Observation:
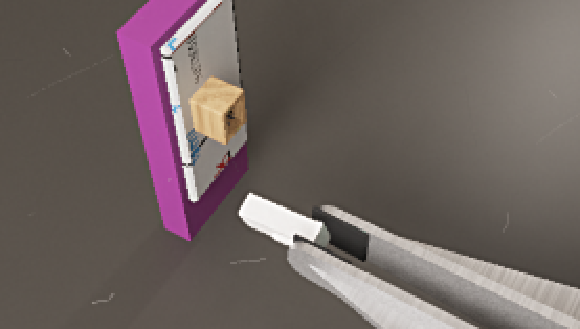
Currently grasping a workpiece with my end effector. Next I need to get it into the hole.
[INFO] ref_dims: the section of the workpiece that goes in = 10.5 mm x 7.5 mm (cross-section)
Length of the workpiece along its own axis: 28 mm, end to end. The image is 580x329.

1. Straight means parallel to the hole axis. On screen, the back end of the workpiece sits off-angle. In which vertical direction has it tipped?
Up
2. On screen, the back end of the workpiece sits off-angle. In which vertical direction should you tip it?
Down
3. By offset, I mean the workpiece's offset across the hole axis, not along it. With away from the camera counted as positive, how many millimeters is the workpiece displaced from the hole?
14.8 mm
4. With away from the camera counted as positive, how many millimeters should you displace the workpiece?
-14.8 mm
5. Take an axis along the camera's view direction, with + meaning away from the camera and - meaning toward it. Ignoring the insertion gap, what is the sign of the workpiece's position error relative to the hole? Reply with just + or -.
+
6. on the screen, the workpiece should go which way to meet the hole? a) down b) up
b
